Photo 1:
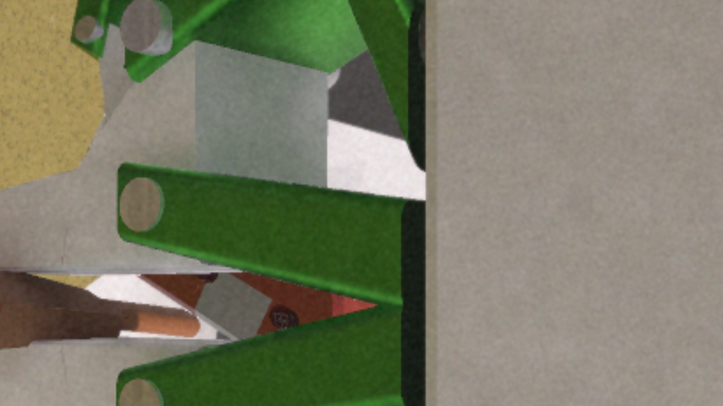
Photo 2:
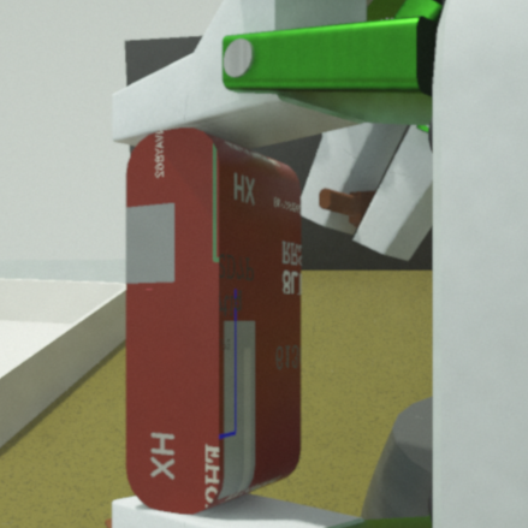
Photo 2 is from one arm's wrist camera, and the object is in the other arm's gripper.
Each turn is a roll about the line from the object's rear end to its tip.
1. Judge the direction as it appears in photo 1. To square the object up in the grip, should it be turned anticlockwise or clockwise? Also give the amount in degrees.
27° anticlockwise
